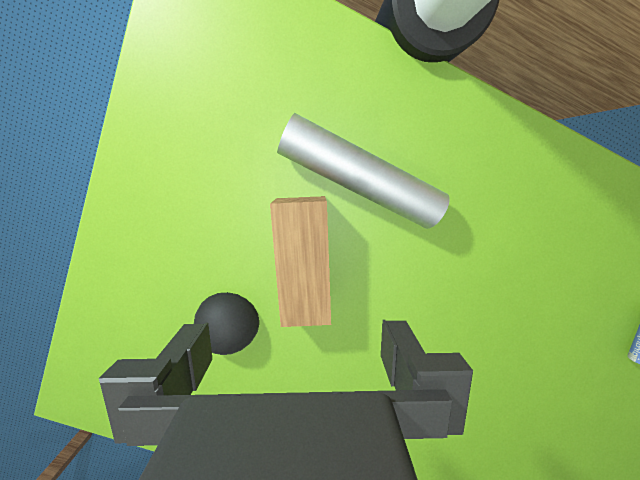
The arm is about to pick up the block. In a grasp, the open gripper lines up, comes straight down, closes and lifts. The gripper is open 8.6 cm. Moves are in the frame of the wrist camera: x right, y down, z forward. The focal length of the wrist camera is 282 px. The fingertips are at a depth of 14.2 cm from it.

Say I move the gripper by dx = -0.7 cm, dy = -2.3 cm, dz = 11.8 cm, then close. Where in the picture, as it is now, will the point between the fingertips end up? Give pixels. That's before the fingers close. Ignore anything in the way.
(299, 269)

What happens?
The fingers miss it, and close on air.
